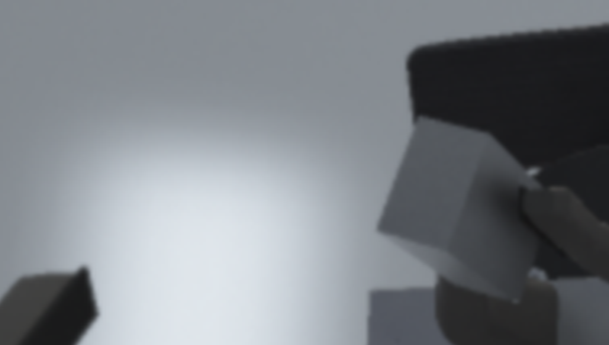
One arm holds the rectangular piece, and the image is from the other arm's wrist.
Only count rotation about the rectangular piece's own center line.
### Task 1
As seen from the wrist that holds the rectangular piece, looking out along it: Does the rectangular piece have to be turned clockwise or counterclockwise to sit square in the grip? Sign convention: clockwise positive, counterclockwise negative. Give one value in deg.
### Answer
19
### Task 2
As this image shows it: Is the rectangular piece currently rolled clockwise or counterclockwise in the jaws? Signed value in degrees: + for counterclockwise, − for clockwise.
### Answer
-19
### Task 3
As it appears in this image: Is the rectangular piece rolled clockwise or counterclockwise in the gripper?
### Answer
clockwise
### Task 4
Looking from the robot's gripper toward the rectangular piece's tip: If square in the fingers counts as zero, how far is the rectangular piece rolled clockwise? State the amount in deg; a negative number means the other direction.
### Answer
-19
